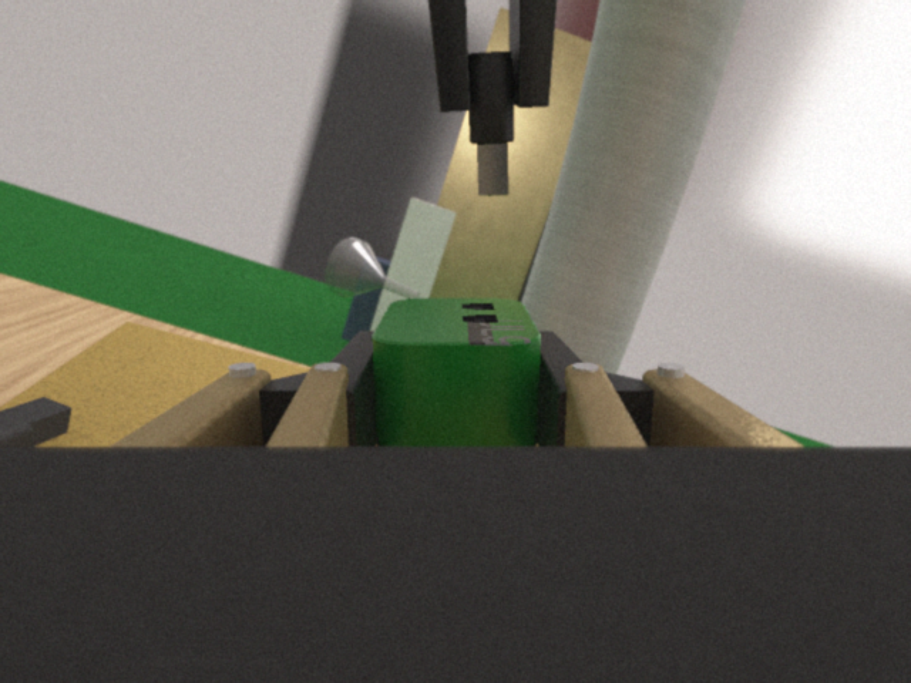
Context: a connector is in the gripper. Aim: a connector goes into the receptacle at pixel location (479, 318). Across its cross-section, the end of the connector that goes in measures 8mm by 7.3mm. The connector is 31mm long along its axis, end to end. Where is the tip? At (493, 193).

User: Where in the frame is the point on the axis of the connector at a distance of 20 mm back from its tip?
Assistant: (491, 106)
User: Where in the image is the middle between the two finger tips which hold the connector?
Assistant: (490, 105)
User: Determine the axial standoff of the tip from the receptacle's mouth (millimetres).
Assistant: 27.7 mm
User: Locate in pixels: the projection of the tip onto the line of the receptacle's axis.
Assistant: (481, 194)
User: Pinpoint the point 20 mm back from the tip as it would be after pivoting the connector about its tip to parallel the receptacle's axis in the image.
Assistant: (494, 106)
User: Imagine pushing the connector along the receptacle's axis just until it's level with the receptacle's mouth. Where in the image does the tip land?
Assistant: (491, 304)
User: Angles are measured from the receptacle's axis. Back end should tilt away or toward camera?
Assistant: away
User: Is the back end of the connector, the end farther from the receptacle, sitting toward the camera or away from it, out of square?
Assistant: Toward the camera
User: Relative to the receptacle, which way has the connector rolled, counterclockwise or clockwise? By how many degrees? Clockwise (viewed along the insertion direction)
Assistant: clockwise, 2°
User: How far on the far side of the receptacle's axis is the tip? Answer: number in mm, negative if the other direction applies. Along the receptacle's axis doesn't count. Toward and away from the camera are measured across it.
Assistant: 17.3
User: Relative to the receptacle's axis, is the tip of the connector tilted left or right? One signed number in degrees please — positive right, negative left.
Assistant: 2
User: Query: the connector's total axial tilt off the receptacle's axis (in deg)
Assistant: 8°
